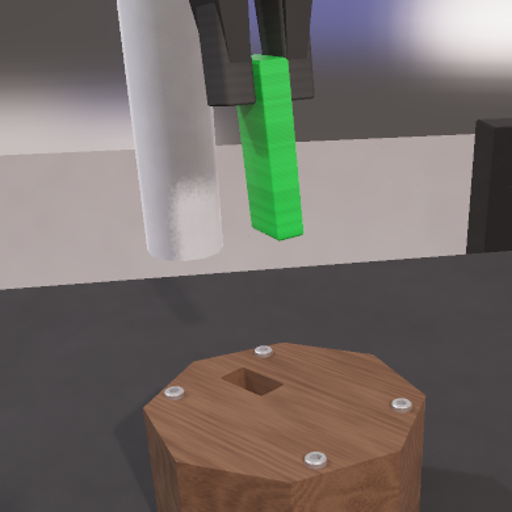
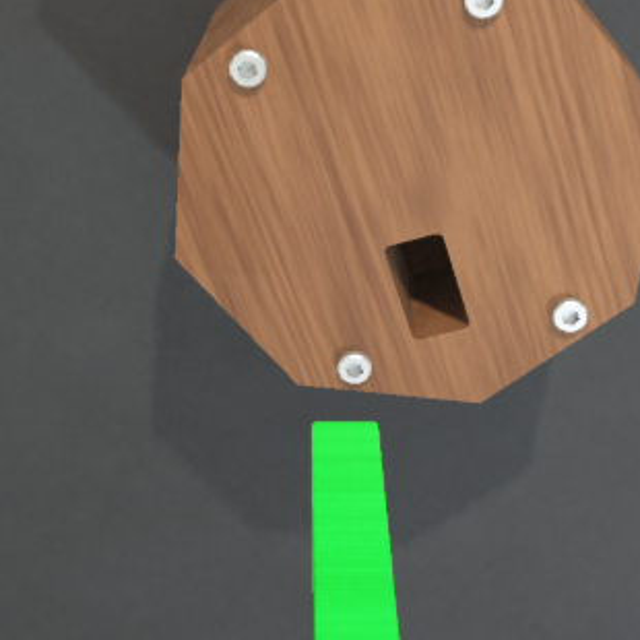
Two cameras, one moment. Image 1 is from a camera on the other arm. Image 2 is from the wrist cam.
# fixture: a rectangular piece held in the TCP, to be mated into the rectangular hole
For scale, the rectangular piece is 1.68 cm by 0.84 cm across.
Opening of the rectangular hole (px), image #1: (251, 381)
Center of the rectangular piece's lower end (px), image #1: (277, 232)
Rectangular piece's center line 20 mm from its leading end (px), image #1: (269, 162)
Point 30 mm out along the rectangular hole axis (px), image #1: (246, 288)
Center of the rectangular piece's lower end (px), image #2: (344, 471)
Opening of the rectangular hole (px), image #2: (427, 287)
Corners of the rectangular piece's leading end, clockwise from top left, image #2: (315, 422), (373, 422), (371, 518), (316, 518)
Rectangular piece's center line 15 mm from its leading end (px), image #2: (348, 555)
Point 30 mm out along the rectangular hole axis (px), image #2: (437, 392)
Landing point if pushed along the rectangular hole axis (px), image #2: (350, 304)
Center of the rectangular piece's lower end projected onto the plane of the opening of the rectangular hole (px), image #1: (282, 366)
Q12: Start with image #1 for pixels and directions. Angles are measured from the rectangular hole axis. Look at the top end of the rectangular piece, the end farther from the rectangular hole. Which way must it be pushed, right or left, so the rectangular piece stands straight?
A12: Right
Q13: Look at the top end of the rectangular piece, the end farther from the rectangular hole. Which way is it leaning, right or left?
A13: Left
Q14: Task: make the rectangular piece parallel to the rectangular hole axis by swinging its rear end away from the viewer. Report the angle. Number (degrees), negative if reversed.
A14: 0.0
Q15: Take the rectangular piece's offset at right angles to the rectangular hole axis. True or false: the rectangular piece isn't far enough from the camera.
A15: False
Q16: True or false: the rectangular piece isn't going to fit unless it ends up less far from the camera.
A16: True
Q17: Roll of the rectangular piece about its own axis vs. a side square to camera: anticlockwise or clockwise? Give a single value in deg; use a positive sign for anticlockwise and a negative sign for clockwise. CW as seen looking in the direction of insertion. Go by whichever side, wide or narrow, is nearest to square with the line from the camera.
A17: 26.6
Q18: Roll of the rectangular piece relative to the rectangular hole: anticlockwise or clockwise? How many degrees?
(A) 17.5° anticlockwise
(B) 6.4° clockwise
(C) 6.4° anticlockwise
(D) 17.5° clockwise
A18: D
